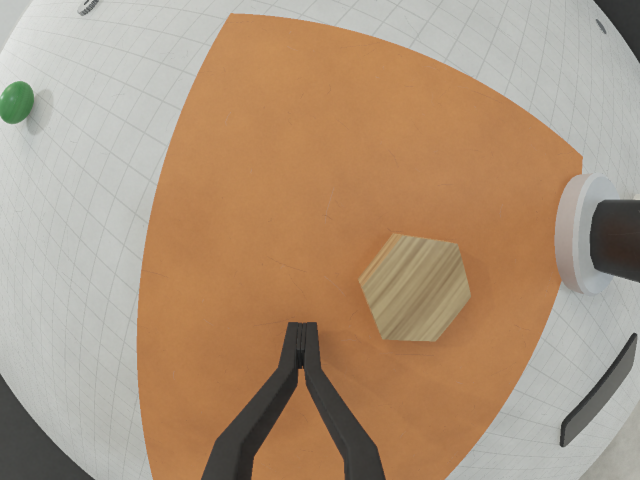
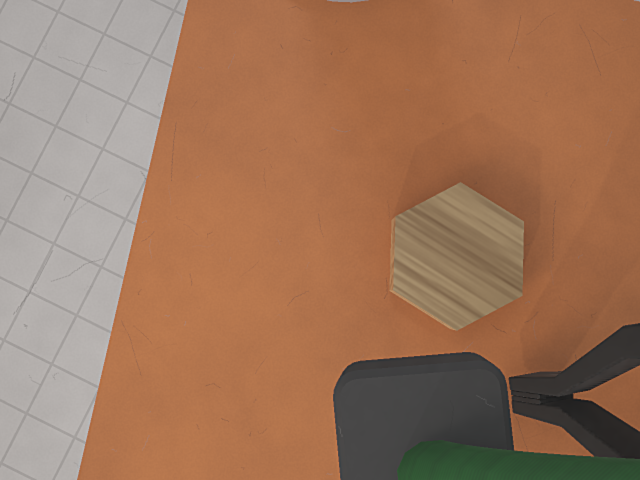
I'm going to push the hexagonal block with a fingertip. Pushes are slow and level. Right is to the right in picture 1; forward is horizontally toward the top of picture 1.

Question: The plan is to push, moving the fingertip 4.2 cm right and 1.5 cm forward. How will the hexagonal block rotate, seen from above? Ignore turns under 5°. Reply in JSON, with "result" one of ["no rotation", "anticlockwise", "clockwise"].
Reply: {"result": "no rotation"}

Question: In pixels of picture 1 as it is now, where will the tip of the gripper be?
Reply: (389, 303)
